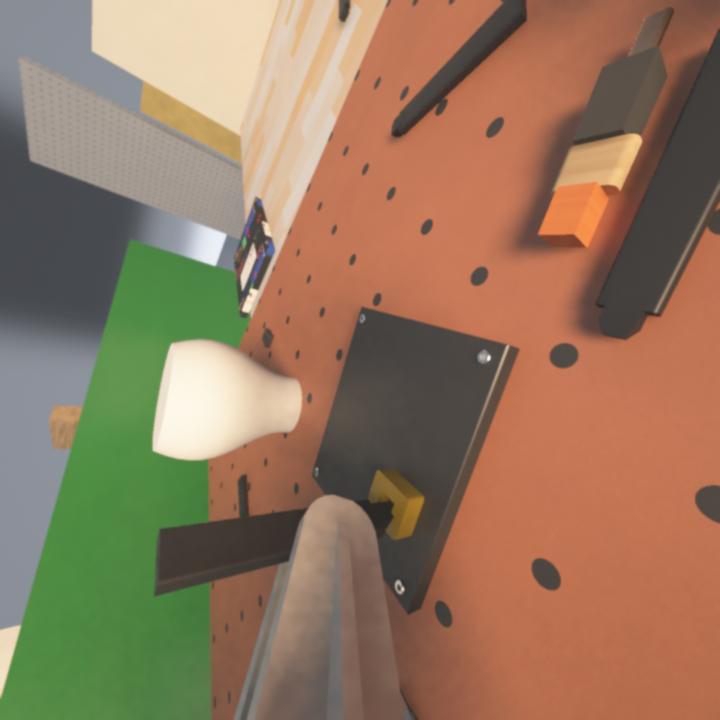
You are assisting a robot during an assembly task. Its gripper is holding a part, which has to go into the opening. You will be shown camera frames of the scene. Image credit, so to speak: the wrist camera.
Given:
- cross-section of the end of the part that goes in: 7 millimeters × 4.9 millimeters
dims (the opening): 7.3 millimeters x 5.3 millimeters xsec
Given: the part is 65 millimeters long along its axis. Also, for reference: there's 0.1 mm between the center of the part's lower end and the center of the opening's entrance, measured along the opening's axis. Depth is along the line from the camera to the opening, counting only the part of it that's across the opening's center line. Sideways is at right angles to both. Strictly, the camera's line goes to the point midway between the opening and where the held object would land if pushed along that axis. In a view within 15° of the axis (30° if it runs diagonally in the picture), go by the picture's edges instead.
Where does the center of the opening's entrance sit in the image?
(385, 503)

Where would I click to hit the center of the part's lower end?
(388, 514)

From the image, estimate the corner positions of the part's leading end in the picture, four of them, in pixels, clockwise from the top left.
(387, 506), (394, 516), (390, 523), (383, 512)

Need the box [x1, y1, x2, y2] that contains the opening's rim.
[377, 489, 394, 517]

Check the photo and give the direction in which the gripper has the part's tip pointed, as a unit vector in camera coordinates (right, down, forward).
[0.80, 0.15, 0.59]

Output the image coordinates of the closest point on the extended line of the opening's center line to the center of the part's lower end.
(385, 503)

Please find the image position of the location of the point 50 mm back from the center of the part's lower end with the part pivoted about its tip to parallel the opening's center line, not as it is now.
(234, 545)

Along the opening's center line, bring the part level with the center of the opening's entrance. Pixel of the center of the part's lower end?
(389, 514)

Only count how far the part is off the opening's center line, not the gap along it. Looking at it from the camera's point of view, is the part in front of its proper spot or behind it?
front

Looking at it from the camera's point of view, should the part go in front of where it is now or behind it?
behind

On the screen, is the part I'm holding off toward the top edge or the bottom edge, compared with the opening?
bottom

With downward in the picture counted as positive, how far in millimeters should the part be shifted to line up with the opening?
-3.6 mm

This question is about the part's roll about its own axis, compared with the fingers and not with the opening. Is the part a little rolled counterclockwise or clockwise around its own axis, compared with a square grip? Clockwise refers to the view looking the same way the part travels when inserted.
Counterclockwise

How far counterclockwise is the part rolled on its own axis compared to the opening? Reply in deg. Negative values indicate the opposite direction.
-11

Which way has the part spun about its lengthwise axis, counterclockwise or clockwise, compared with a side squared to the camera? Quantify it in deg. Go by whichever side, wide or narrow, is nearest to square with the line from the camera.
Counterclockwise, 34°

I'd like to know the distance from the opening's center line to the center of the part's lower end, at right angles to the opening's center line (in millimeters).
3.7 mm
